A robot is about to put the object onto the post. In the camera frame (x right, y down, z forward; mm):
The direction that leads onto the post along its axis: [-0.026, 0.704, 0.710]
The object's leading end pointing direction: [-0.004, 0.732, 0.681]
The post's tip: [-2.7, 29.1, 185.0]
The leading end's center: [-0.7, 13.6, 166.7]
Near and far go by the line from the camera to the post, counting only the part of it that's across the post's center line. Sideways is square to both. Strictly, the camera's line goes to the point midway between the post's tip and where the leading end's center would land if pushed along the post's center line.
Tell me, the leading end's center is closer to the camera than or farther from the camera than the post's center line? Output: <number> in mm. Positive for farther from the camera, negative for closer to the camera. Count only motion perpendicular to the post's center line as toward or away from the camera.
-1.9
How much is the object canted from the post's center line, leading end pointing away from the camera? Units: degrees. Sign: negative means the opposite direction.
-2.3
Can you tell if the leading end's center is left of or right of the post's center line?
right
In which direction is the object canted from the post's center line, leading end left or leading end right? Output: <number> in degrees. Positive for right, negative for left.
1.3
